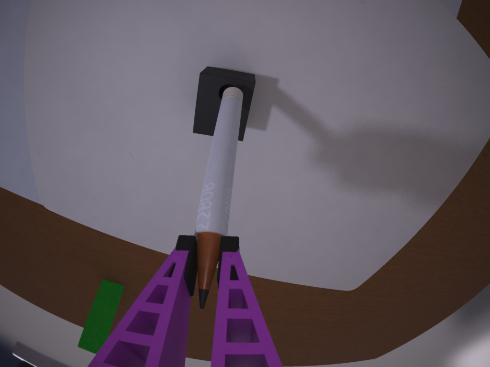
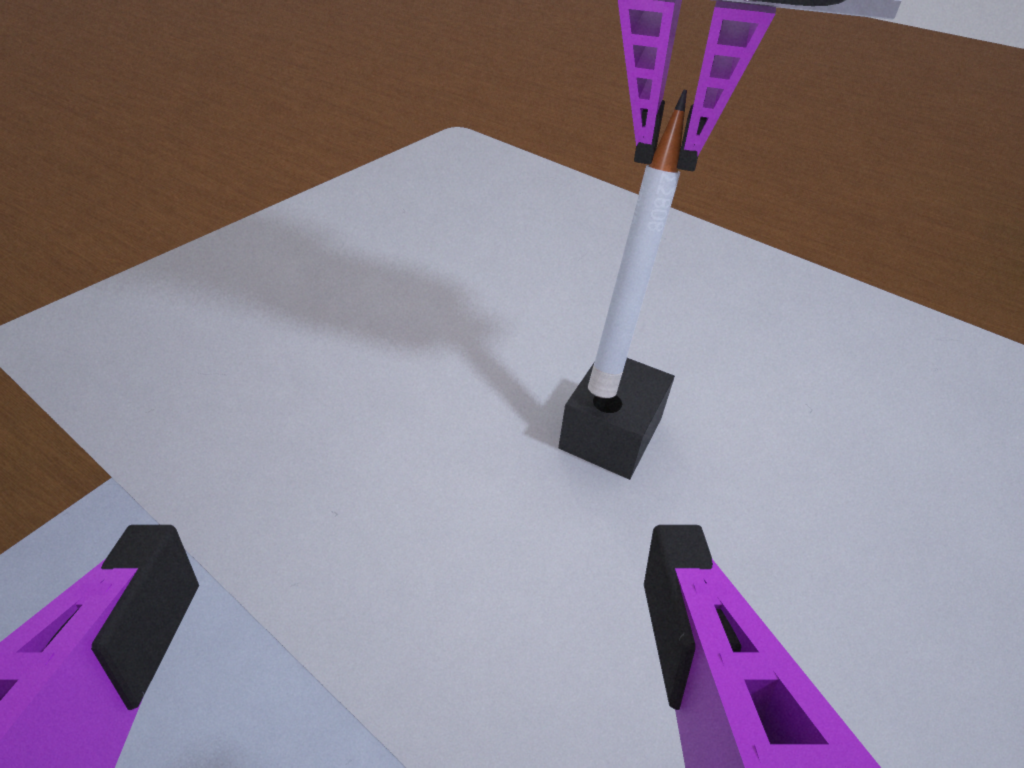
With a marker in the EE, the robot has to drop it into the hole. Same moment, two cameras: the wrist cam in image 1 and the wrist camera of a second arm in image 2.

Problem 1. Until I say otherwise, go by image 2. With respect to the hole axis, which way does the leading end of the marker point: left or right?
Left
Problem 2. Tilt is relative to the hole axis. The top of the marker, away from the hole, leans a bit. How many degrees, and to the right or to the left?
3° to the right
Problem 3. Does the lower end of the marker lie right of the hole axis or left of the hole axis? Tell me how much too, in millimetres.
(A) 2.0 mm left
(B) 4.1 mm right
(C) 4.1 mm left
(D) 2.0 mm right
C
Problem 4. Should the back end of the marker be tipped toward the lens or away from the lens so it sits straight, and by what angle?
Toward the lens, 18°
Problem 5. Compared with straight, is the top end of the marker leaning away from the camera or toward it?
Away
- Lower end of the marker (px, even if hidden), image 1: (233, 94)
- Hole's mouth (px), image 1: (228, 93)
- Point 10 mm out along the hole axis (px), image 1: (227, 97)
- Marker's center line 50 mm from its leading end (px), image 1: (225, 141)
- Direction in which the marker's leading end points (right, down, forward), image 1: [0.06, -0.80, 0.59]
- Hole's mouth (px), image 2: (607, 402)
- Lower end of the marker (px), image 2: (601, 391)
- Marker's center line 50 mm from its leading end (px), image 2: (627, 299)
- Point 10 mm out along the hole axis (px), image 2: (610, 388)
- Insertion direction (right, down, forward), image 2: [-0.05, 0.71, 0.70]
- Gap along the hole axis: 7.4 mm
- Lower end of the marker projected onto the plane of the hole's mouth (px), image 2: (599, 401)
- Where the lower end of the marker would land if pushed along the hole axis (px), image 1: (233, 92)
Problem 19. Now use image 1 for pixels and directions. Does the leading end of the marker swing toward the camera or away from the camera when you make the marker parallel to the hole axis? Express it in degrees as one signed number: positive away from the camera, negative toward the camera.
+18
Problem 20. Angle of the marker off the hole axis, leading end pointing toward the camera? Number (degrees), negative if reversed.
+18
